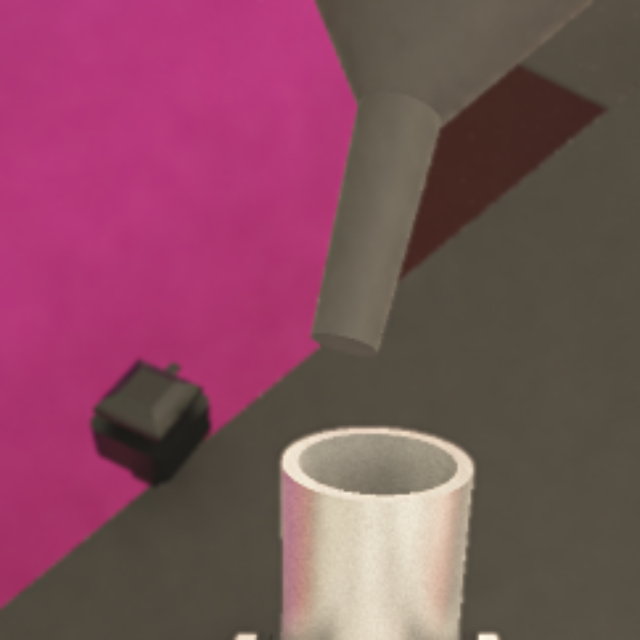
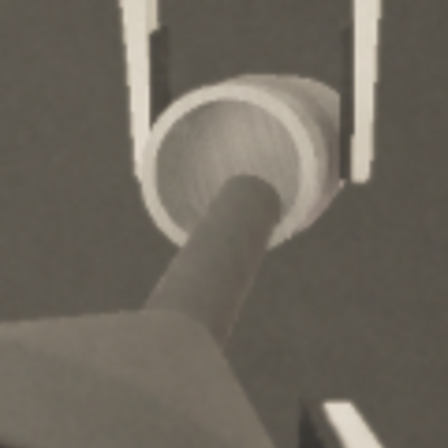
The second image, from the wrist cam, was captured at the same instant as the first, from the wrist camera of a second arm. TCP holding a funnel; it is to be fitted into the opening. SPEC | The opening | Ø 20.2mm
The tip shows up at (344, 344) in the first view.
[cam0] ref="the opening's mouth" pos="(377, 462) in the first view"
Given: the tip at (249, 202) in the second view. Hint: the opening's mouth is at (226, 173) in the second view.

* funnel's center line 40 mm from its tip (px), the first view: (418, 33)
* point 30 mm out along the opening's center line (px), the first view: (389, 214)
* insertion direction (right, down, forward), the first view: [-0.04, 0.89, 0.46]
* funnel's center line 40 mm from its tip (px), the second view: (141, 407)
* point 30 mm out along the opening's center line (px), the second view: (194, 187)
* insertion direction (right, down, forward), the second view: [0.27, -0.14, 0.95]
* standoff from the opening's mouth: 14 mm
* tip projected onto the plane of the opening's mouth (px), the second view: (261, 194)
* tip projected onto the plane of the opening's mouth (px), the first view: (341, 451)

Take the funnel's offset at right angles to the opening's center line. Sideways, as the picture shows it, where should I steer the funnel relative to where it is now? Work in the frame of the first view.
Further right

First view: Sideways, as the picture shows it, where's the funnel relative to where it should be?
Too far left

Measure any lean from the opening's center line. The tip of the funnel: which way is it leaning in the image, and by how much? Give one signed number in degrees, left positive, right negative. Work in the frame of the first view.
11°

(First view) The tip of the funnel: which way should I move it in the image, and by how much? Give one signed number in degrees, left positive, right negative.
-11°

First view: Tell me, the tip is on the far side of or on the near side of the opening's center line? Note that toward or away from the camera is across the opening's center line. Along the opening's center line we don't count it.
far side

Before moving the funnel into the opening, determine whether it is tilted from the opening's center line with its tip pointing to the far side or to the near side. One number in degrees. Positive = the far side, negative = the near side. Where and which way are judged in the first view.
-30

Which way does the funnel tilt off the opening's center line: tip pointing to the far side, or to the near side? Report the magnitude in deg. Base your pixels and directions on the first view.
near side, 30 degrees

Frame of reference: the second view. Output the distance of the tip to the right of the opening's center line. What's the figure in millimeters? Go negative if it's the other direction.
+5

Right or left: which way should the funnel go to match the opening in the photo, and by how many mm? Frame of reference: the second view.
Left, 5 mm

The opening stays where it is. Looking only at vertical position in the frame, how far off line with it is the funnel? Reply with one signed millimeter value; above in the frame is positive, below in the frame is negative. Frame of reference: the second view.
-3 mm

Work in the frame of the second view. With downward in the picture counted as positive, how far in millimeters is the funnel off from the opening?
+3 mm
